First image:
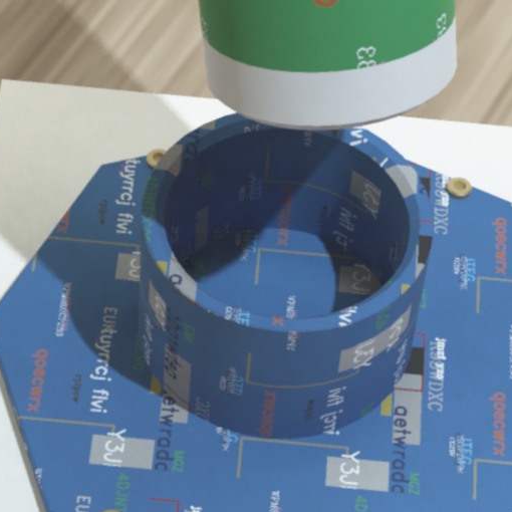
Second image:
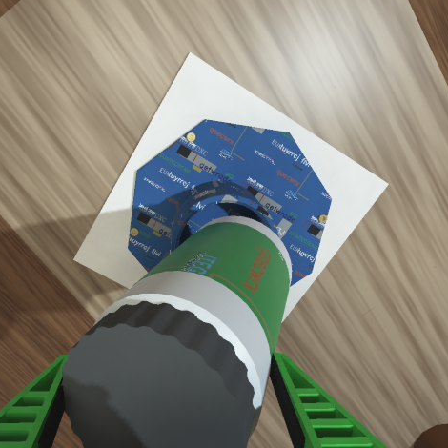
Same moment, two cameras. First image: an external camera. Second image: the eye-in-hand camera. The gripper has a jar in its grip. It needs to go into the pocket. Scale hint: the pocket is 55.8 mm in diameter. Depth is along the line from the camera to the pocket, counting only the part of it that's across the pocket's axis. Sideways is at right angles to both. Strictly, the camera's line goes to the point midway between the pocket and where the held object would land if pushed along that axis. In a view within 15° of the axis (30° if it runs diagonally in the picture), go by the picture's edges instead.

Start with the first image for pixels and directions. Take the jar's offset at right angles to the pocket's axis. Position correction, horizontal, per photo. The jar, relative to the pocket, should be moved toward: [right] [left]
Left
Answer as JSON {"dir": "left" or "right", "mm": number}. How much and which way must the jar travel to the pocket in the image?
{"dir": "left", "mm": 5.9}
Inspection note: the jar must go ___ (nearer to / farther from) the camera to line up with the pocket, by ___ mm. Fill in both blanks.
Nearer to, 3.4 mm
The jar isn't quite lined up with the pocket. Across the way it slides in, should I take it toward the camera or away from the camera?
toward
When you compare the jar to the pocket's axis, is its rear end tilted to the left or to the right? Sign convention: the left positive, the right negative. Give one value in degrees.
9
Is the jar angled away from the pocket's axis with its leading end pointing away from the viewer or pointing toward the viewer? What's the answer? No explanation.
toward
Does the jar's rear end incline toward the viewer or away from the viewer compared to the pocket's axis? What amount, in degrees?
20° away
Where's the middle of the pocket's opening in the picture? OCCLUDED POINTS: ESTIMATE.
[287, 214]
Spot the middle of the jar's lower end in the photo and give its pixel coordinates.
[331, 76]
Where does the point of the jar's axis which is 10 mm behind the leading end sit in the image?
[328, 32]
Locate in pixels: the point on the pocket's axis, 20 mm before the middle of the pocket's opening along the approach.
[294, 154]
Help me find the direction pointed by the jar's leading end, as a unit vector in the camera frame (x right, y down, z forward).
[0.08, 0.83, 0.55]
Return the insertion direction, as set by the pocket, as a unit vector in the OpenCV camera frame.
[-0.05, 0.58, 0.81]
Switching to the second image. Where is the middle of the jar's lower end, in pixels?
[237, 266]
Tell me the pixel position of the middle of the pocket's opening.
[225, 248]
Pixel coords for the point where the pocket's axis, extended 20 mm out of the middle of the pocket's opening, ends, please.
[229, 261]
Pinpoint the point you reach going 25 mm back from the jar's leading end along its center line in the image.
[224, 287]
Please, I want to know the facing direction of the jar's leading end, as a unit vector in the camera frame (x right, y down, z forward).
[0.34, -0.24, 0.91]
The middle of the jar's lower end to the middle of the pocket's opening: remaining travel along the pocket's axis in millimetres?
41.9 mm
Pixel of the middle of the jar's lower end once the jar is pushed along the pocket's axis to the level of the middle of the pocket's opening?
[226, 237]
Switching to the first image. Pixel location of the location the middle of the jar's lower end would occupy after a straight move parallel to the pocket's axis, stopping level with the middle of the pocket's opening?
[315, 205]
